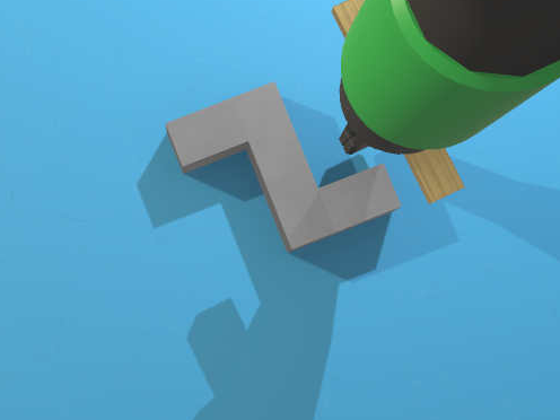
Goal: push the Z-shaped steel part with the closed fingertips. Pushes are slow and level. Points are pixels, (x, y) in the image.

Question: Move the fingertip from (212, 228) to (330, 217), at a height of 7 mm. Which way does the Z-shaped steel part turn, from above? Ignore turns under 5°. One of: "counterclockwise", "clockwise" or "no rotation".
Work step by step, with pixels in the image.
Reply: In the image, it goes mostly right.
The center of mass is at (281, 168).
The push's line passes below the center of mass.
Pushing right, below the center of mass, turns it counterclockwise.
Answer: counterclockwise
